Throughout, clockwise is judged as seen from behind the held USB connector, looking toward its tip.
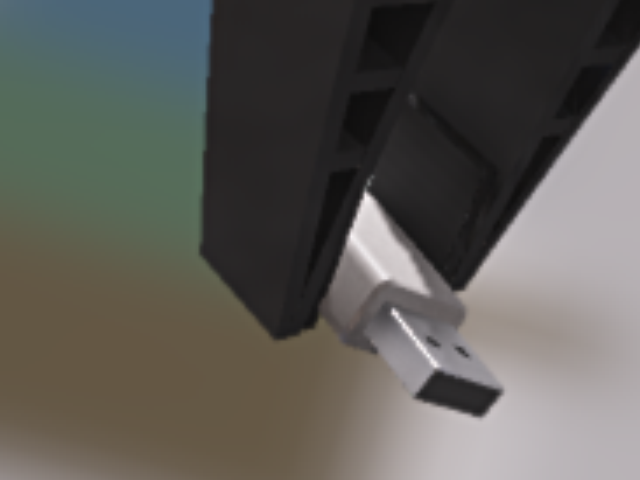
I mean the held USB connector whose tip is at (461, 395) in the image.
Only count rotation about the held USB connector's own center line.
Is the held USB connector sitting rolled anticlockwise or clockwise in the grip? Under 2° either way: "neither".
anticlockwise

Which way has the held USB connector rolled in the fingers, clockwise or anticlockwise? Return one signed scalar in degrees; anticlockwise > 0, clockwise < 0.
24
